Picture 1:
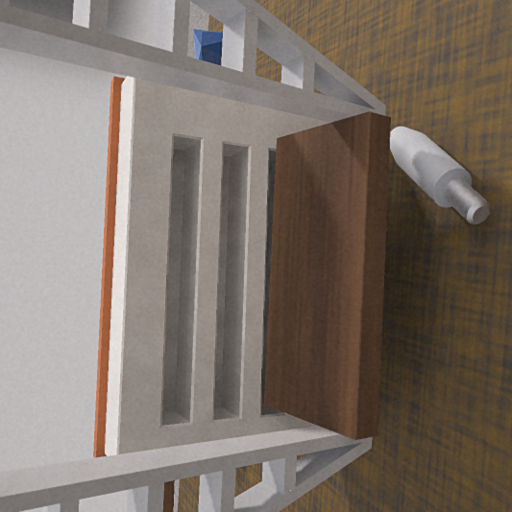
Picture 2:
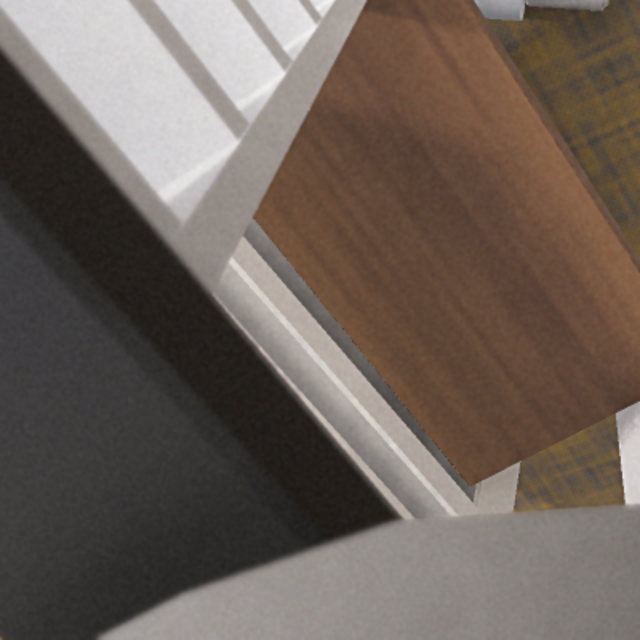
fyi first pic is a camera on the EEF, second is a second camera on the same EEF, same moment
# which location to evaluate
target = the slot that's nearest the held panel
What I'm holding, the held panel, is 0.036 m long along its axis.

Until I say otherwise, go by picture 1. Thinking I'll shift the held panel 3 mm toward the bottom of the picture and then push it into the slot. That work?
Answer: Not yet. Tilt the held panel's back end 8° nearer to the camera, pivoting on its leading end. Then make that move, and slide it straight in.
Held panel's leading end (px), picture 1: (280, 270)
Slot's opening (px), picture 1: (277, 281)
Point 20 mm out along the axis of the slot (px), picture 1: (314, 281)
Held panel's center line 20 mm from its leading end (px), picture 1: (327, 272)
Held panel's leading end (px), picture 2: (334, 303)
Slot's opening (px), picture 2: (338, 322)
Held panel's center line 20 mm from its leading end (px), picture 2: (464, 228)
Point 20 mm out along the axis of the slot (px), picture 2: (463, 256)
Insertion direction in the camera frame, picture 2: [-0.83, 0.44, 0.35]
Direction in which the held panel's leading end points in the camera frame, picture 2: [-0.85, 0.48, 0.22]
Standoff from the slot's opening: 1 mm
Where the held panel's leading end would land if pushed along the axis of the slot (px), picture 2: (326, 308)
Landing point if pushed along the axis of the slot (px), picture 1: (278, 270)
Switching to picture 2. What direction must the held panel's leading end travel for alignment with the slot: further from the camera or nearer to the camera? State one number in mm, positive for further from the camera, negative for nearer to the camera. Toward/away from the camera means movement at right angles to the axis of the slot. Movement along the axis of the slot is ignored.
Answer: 1
